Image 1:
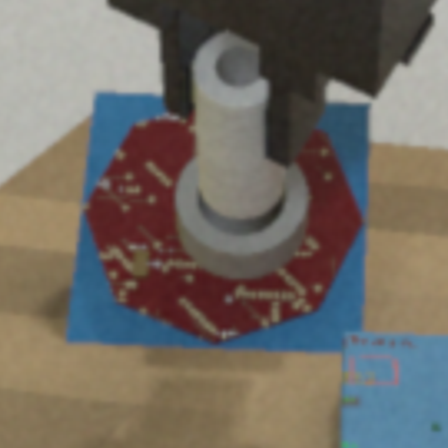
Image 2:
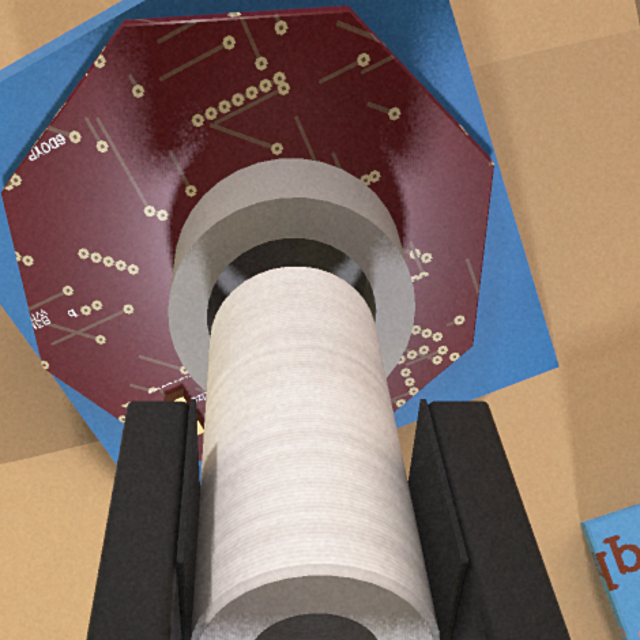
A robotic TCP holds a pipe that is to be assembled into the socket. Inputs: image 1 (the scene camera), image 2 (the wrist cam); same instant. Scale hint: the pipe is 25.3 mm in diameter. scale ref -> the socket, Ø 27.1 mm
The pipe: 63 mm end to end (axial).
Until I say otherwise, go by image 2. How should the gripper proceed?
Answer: It's lined up and straight, so guide it straight in.
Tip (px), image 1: (241, 181)
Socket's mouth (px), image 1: (241, 195)
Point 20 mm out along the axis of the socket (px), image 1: (241, 162)
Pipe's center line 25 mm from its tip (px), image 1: (240, 137)
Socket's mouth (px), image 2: (291, 318)
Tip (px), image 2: (293, 344)
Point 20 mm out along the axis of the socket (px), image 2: (296, 387)
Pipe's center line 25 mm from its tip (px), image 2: (299, 440)
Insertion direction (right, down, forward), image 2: [0.00, -0.66, 0.75]
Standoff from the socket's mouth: 8.4 mm
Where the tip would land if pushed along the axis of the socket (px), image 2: (291, 317)
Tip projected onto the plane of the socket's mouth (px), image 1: (242, 195)

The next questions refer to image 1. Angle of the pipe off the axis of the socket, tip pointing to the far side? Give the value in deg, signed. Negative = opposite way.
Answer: -0.1

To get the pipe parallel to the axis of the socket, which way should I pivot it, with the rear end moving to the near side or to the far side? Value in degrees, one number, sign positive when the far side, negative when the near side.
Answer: -0.1
